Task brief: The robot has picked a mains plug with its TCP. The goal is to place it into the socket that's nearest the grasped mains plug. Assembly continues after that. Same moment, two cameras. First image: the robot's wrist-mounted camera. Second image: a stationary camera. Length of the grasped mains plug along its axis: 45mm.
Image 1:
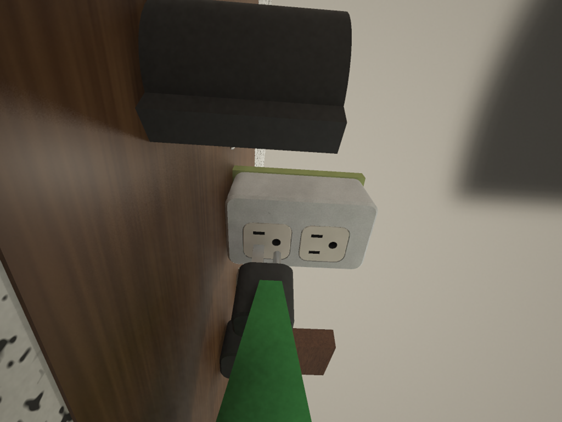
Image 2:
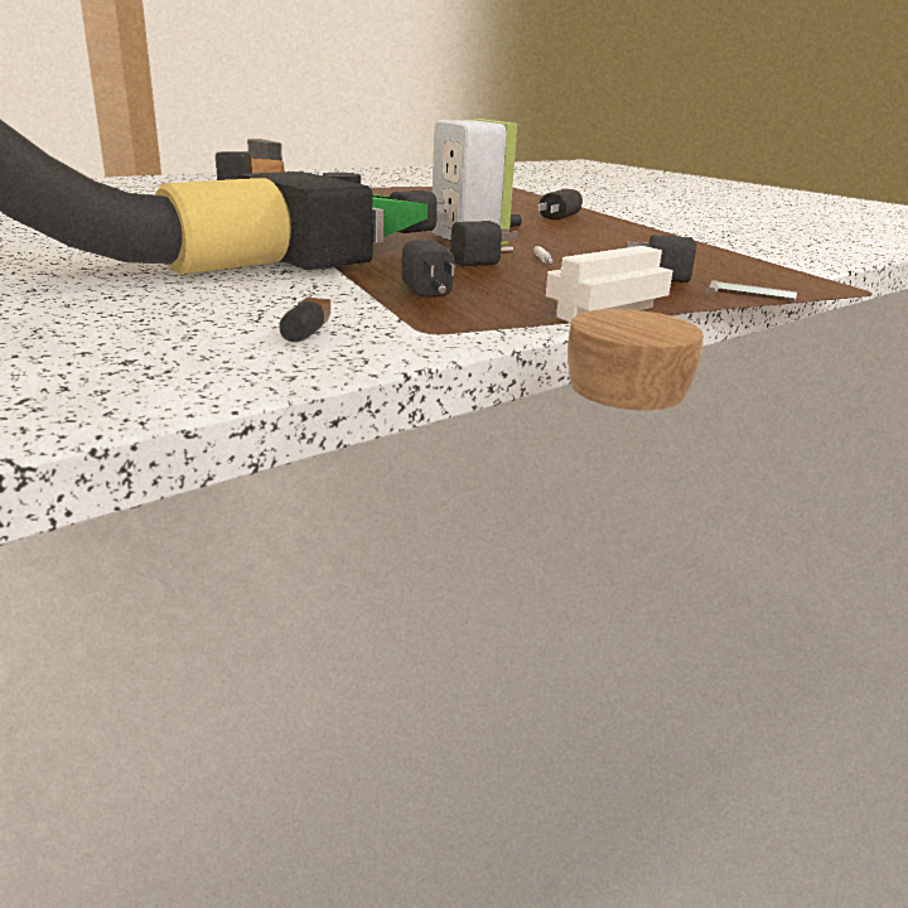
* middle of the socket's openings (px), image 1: (266, 241)
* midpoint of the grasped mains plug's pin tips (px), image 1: (267, 252)
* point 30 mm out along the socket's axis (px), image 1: (264, 276)
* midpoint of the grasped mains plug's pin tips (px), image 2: (443, 208)
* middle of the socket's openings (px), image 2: (449, 208)
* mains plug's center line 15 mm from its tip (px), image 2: (428, 210)
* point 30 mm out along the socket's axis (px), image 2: (416, 210)
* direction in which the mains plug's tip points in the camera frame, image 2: [0.75, -0.26, 0.61]
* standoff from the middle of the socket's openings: 7.3 mm
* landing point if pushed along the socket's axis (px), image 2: (451, 208)
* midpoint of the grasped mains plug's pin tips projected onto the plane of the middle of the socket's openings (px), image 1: (267, 244)
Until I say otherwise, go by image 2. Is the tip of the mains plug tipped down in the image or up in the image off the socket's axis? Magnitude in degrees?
up, 2°
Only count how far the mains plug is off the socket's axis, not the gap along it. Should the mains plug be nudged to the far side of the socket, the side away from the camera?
Yes
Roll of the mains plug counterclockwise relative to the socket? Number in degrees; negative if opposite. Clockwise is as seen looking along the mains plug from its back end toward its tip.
0
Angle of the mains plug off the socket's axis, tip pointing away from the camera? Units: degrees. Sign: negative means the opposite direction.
11
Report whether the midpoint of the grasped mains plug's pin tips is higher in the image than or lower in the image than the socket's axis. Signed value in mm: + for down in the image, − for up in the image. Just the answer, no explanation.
-0.3
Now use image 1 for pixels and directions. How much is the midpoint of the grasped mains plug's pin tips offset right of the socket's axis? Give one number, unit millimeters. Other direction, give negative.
0.8
